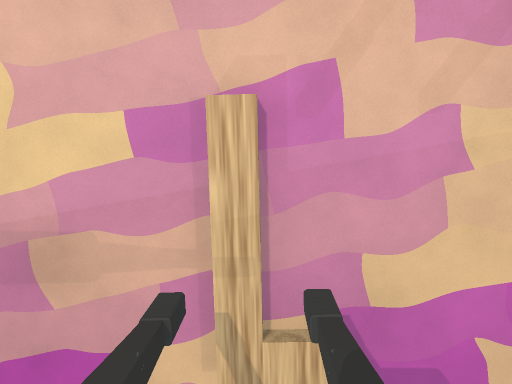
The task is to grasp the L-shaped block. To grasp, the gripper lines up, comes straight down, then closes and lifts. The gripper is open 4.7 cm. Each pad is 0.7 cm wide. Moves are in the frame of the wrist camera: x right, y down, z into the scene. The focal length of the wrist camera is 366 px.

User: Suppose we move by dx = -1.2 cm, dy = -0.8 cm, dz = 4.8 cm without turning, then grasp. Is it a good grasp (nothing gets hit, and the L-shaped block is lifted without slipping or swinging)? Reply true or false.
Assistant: true

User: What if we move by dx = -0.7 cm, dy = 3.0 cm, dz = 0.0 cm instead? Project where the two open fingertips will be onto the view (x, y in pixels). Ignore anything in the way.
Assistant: (168, 378) and (286, 376)

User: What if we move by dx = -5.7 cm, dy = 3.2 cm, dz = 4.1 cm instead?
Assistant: (89, 341) and (180, 340)

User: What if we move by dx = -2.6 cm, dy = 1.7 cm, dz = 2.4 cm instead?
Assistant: (139, 323) and (240, 321)

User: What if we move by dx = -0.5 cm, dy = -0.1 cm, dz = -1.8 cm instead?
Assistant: (162, 317) and (296, 314)

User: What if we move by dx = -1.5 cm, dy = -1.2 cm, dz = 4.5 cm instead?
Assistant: (173, 255) and (263, 252)
